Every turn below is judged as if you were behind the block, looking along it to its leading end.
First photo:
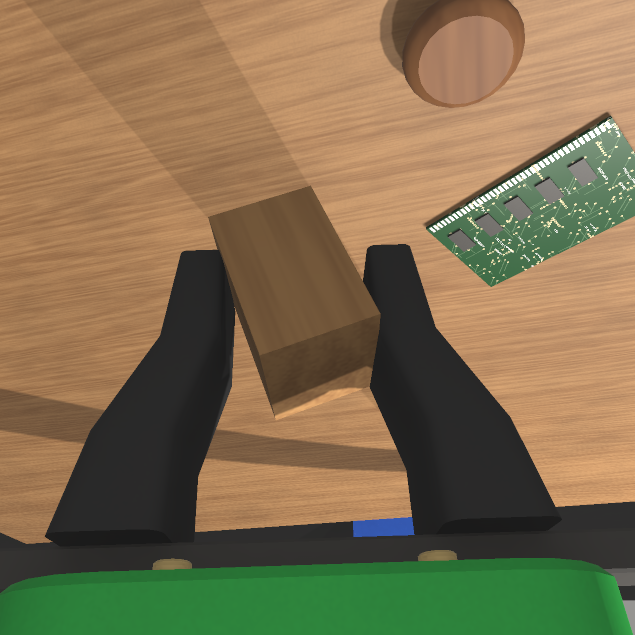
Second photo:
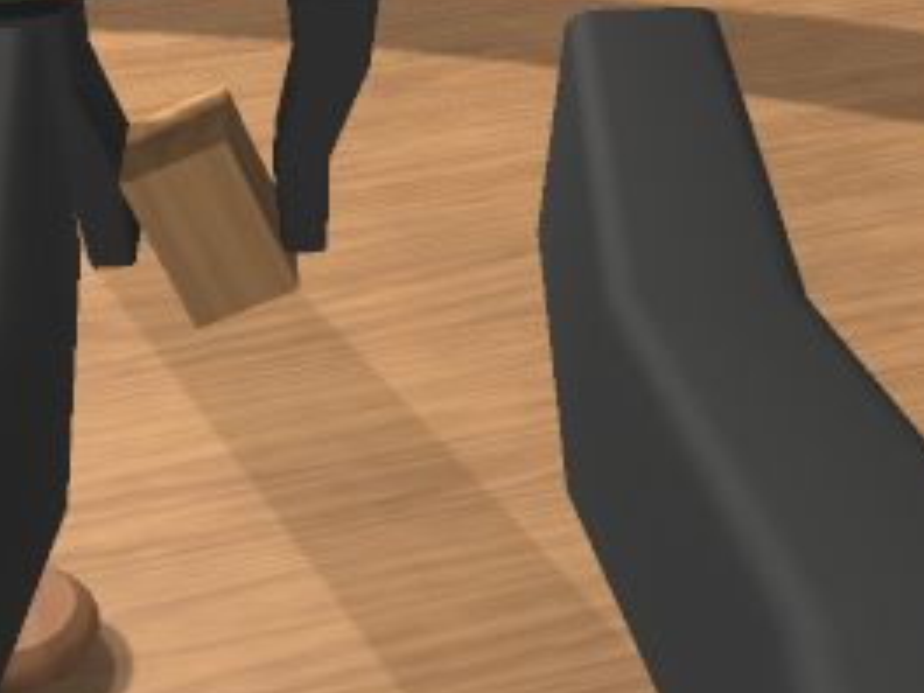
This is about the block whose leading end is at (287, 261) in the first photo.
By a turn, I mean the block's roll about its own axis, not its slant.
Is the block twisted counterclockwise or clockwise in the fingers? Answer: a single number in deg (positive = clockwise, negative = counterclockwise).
18
